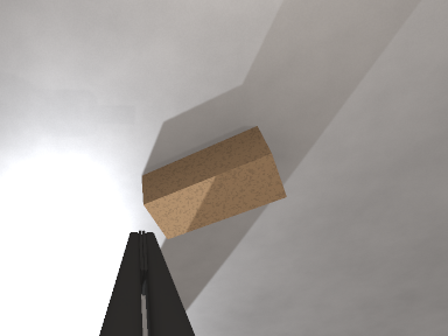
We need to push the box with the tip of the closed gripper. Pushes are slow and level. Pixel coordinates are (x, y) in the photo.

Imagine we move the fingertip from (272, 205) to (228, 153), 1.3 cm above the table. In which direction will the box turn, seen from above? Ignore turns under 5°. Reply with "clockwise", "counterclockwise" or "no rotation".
counterclockwise
